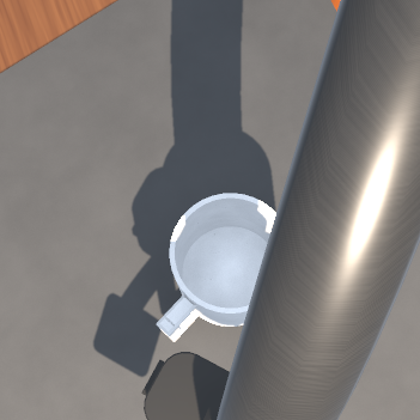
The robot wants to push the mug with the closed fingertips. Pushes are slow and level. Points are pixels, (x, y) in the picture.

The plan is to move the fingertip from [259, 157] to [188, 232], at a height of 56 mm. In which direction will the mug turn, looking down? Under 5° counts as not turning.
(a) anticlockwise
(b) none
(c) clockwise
a
